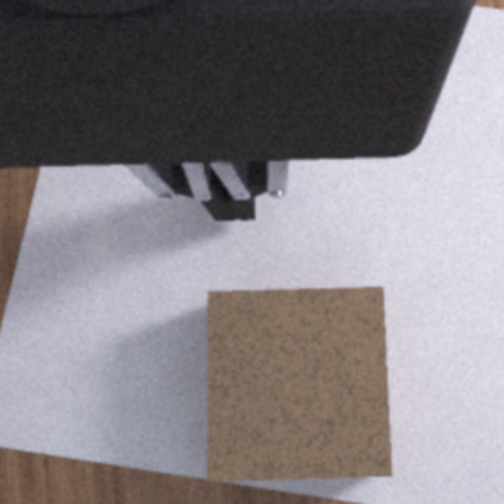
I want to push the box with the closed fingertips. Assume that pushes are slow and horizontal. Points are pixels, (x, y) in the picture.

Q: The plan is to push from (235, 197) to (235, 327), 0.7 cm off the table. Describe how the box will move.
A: It slides, and turns counterclockwise by about 15° (seen from above).
